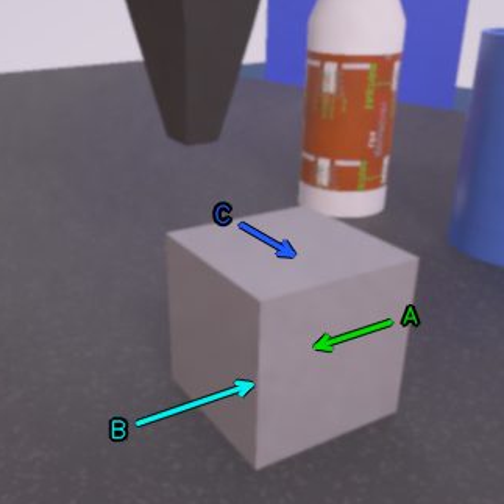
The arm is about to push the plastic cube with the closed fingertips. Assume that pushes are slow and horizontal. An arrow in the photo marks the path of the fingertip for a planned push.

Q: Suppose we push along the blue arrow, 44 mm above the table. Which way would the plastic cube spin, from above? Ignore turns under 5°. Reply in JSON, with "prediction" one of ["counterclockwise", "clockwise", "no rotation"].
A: {"prediction": "clockwise"}
